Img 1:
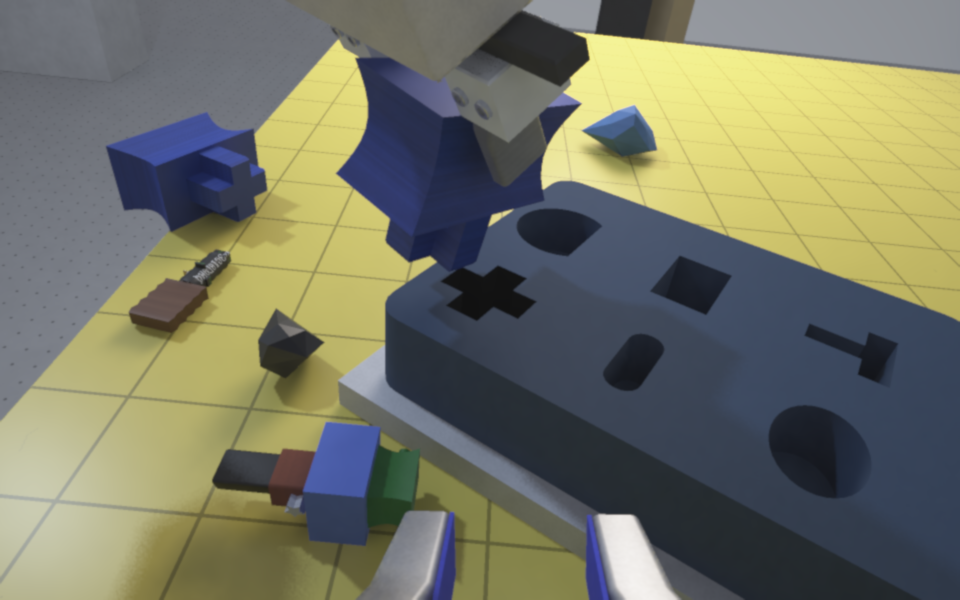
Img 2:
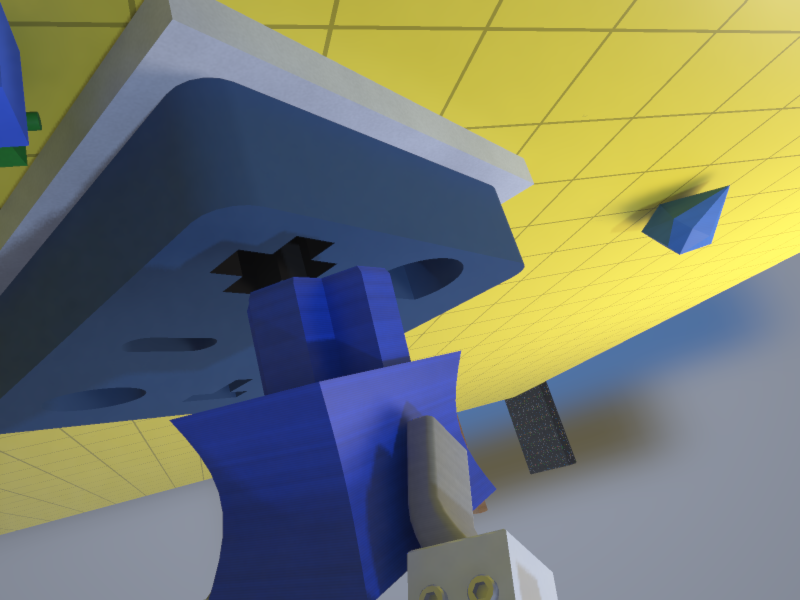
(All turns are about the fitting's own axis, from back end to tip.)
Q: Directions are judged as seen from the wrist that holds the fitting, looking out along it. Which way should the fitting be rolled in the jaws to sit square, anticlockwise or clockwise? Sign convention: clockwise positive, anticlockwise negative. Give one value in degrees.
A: 5
